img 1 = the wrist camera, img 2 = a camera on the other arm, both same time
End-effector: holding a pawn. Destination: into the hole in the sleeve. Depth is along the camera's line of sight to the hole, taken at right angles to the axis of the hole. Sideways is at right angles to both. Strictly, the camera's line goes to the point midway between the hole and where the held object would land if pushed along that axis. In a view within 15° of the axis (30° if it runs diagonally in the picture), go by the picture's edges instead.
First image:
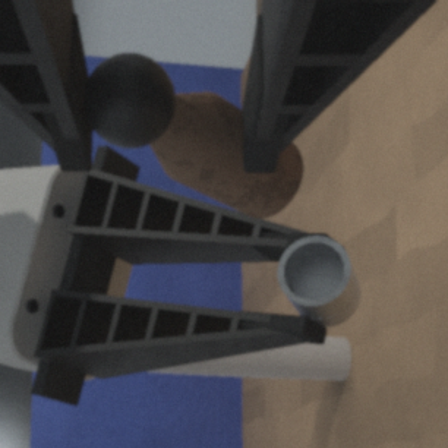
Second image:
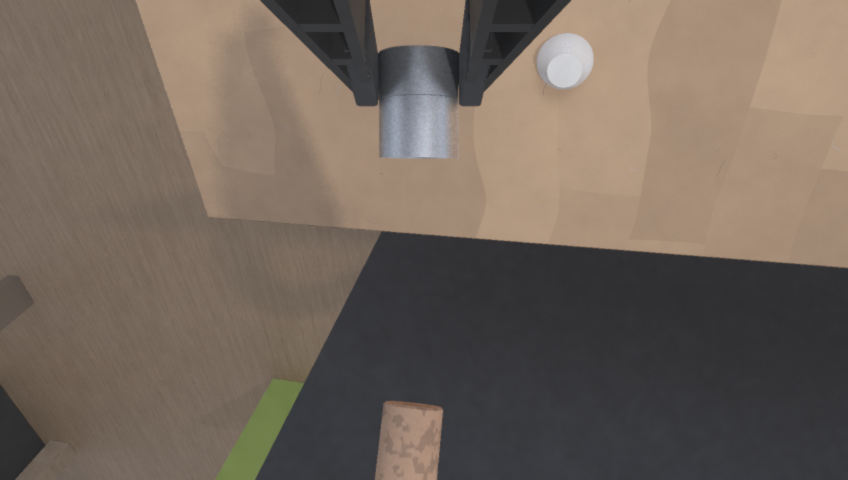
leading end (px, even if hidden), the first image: (269, 178)
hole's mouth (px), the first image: (313, 270)
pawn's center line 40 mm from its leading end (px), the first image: (114, 92)
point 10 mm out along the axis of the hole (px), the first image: (307, 258)
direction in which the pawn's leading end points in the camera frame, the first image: [0.65, 0.16, 0.74]
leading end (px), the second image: (413, 404)
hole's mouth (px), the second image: (418, 157)
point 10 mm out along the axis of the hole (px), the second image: (418, 200)
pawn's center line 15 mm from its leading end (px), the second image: (407, 467)
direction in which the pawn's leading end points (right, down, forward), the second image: [0.10, -0.97, 0.24]
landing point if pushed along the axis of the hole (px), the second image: (412, 157)
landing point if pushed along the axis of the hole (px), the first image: (321, 277)

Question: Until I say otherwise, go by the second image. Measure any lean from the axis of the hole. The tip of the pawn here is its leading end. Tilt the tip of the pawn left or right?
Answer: Left

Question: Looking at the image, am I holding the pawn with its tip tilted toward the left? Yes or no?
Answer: No

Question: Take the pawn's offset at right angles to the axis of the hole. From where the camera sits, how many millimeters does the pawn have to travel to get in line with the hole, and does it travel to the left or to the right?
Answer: 1.4 mm, to the right

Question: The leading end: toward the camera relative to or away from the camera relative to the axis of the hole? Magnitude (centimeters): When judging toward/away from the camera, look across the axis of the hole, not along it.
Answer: away, 0.23 cm

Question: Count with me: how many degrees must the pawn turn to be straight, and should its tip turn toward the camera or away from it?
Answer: 21 degrees, toward the camera.
